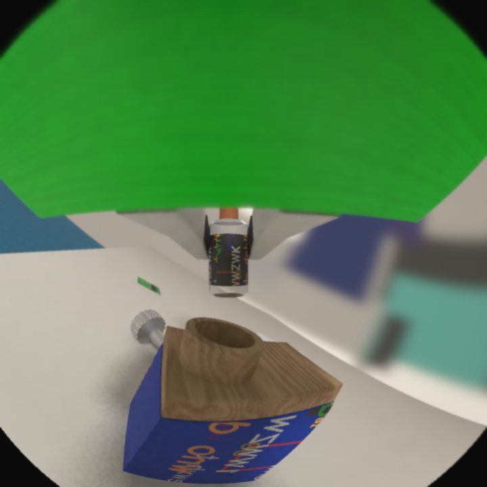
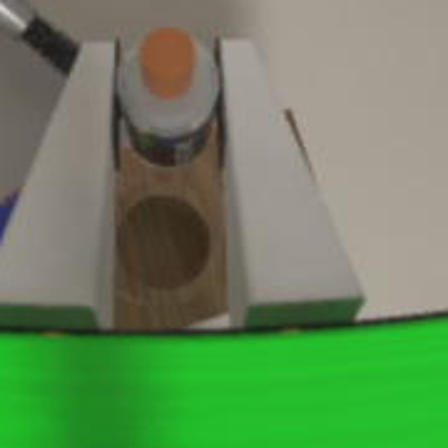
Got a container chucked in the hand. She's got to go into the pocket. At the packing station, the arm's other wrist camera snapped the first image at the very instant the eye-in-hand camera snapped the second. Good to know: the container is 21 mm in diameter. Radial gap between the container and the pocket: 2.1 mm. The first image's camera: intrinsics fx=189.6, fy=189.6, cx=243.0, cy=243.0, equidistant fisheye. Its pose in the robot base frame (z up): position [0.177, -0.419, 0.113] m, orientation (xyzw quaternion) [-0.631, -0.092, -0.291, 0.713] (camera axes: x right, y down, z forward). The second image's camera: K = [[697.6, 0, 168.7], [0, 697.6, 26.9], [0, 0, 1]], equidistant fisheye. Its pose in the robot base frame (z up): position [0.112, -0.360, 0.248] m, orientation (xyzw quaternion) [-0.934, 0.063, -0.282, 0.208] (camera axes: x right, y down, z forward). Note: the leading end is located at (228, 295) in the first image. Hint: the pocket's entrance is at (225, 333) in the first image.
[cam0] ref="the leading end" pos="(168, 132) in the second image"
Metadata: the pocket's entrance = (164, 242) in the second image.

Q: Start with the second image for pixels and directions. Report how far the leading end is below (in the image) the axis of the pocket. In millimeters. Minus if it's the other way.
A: -26.7
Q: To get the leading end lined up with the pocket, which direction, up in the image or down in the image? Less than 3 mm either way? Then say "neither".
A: down
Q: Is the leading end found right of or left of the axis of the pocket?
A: left
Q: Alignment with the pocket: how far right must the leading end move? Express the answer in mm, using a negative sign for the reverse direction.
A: 2.2
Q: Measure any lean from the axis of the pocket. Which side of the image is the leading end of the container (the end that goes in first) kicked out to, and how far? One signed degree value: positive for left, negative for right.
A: -16°
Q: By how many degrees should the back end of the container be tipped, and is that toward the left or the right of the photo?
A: 16°, toward the right.
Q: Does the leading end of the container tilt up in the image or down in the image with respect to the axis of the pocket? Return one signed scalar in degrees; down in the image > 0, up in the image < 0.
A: 1
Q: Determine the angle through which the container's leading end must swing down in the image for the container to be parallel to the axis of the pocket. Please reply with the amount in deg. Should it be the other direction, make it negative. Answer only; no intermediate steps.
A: -1
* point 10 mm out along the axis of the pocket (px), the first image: (232, 311)
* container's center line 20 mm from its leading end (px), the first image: (228, 257)
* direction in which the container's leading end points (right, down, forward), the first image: [0.00, 0.99, -0.11]
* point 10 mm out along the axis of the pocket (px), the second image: (176, 237)
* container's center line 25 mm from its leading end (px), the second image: (168, 99)
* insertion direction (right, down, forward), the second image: [-0.28, 0.40, 0.87]
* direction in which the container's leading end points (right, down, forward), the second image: [0.00, 0.43, 0.90]
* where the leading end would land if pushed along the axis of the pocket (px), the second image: (157, 143)
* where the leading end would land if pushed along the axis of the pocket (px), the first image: (222, 314)
